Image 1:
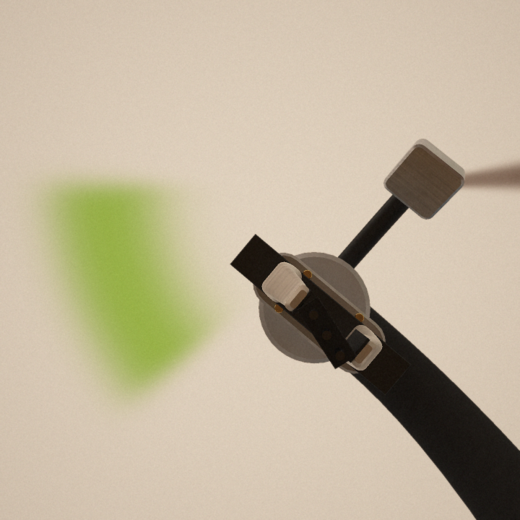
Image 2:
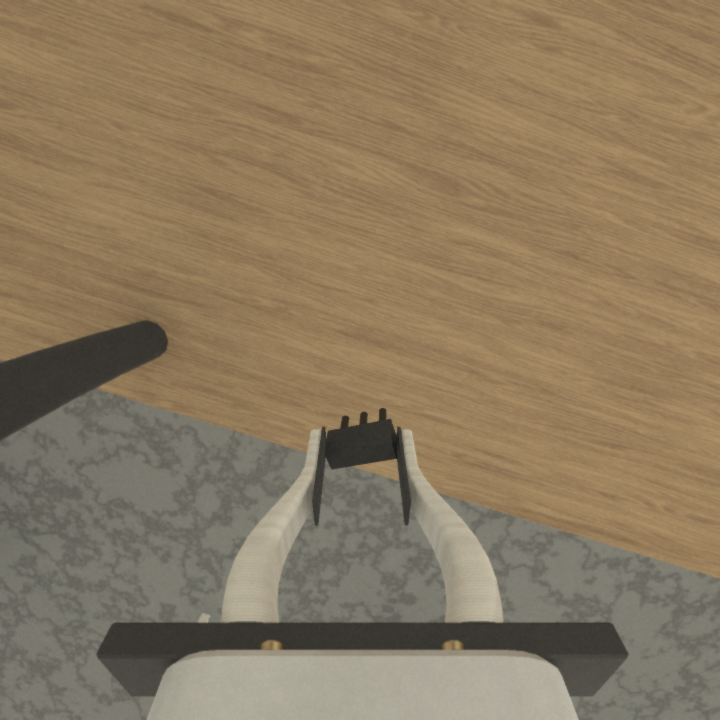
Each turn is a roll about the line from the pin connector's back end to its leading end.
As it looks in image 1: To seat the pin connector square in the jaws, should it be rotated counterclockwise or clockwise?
Counterclockwise
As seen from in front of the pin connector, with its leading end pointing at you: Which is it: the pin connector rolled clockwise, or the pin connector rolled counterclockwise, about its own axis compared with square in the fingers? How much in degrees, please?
17 deg clockwise
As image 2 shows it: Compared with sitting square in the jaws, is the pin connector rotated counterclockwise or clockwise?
Counterclockwise
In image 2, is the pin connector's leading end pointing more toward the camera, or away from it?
Away
